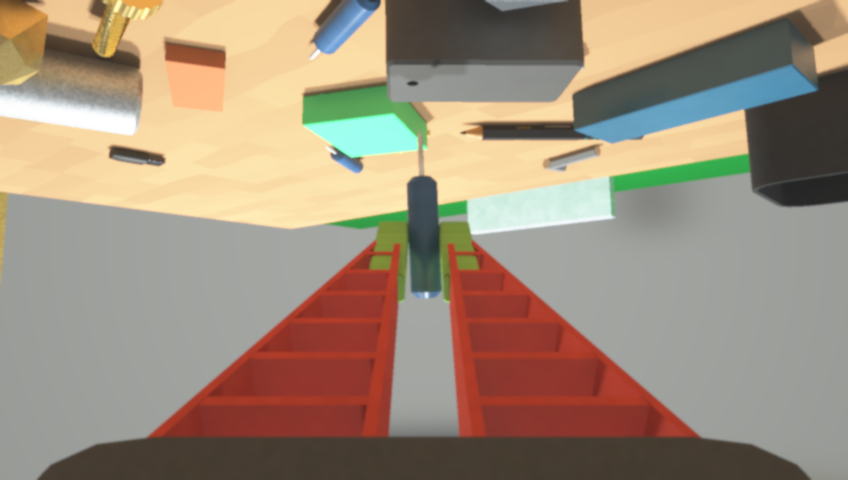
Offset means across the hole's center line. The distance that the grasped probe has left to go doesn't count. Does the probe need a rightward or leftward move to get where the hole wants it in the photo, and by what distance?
Leftward, 2.1 mm

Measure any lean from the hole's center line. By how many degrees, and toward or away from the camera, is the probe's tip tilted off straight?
6 degrees, toward the camera.
